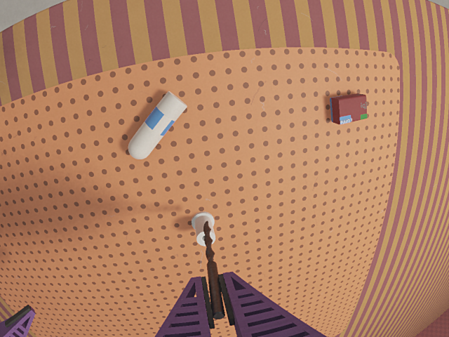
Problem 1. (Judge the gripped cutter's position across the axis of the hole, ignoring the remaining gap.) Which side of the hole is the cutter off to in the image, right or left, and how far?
Right, 2.2 mm
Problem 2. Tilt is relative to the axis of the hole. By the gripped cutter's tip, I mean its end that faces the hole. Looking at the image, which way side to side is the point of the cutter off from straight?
Right
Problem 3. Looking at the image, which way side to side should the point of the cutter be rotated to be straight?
Left
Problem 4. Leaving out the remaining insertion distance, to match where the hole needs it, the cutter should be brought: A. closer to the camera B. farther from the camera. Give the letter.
B
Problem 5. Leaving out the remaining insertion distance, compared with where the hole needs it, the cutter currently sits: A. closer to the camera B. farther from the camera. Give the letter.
A
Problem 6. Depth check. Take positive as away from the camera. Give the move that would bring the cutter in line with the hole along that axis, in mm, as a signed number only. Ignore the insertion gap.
+12.5
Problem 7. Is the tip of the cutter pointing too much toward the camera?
No
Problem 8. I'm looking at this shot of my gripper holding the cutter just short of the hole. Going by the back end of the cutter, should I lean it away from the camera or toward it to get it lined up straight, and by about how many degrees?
Away from the camera, 5°
